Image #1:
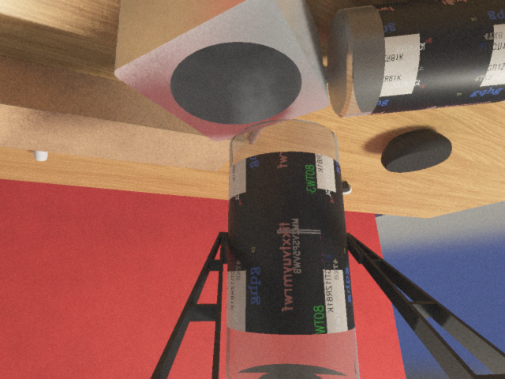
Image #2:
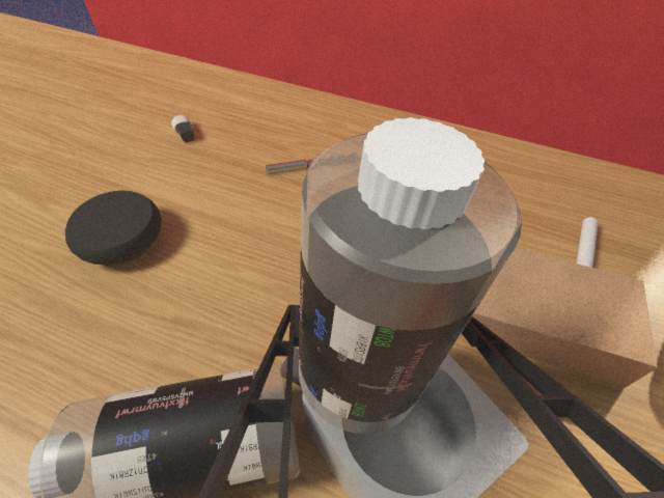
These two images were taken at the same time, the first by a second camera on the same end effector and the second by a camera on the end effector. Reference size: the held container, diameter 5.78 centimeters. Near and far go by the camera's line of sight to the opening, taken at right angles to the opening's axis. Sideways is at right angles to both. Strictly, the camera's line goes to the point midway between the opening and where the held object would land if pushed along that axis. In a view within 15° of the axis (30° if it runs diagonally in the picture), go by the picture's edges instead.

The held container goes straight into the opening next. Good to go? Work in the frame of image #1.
Not yet. Tilt the held container's tail end 3° right, pivoting on its leading end. Shift the held container 22 mm left and 20 mm to the near side. Then push it straight in.
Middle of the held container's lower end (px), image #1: (282, 143)
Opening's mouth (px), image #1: (236, 91)
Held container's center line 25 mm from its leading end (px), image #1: (284, 187)
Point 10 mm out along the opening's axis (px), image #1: (237, 108)
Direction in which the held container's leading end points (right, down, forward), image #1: [-0.01, -0.96, 0.28]
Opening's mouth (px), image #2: (408, 418)
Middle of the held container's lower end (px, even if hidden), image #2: (359, 370)
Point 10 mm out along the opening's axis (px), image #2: (411, 412)
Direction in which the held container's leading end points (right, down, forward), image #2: [-0.07, 0.65, 0.76]
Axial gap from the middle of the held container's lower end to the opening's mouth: 22 mm
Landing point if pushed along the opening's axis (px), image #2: (356, 387)
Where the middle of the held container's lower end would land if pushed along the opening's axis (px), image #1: (279, 108)

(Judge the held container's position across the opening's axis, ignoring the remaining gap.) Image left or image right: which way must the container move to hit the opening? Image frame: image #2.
Image right

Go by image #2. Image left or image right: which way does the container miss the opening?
Image left
